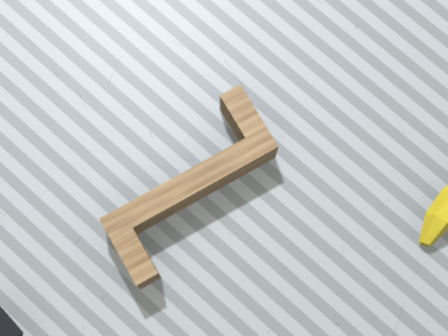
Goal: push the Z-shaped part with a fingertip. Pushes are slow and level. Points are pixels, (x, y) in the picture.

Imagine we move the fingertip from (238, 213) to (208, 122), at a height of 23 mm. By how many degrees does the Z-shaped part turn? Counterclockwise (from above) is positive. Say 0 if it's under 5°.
29
